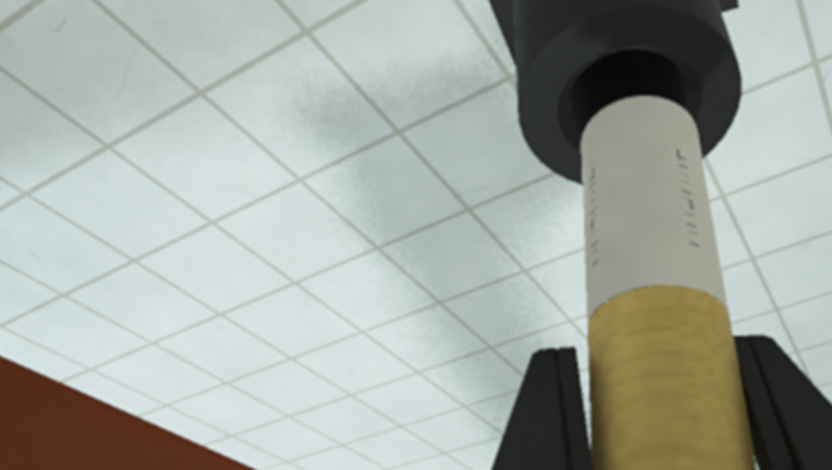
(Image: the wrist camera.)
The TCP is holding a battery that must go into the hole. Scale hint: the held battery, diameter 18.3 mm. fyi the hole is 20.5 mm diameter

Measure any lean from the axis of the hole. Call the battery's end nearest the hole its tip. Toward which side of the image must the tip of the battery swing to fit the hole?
Left
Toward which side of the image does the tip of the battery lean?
Right
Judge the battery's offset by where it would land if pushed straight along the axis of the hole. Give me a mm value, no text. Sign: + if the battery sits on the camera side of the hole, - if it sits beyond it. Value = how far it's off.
2
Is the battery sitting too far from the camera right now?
No
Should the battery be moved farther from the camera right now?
Yes
